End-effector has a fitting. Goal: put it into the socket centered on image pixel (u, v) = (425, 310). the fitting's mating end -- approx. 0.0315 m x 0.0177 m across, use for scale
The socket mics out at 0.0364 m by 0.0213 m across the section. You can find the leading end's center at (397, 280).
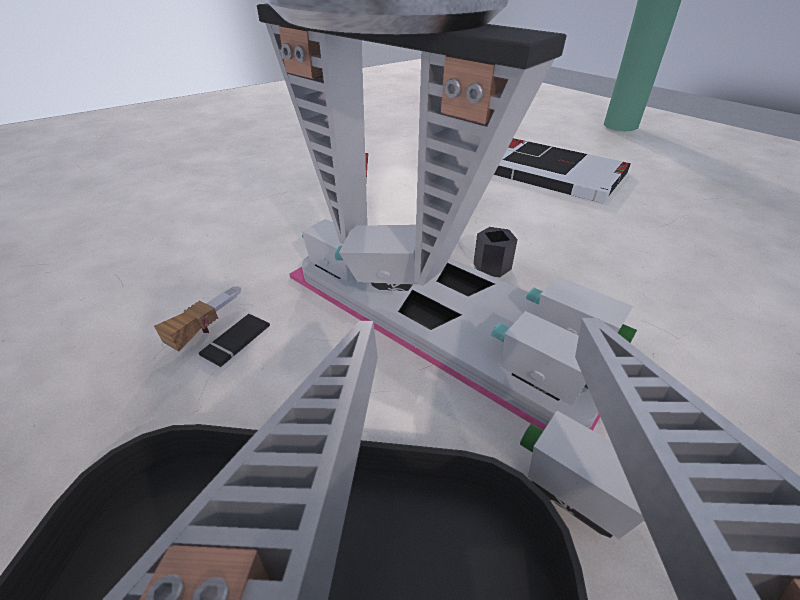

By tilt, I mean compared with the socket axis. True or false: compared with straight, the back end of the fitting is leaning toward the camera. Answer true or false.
true
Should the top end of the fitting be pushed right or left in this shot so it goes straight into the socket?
Right.
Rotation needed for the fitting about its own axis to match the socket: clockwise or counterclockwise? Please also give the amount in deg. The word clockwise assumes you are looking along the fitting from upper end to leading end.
clockwise, 22°
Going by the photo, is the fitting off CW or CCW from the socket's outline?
It's off 22° CCW.
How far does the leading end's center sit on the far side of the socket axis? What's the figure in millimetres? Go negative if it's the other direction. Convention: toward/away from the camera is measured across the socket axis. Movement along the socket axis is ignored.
3
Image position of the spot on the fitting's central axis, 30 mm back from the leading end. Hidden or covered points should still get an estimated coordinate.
(381, 239)
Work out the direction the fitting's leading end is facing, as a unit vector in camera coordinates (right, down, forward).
[0.25, 0.64, 0.73]
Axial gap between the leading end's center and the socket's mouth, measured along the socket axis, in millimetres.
20 mm
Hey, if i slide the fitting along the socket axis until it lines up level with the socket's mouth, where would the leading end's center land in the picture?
(397, 307)
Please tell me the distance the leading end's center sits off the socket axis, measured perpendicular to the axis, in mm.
16 mm
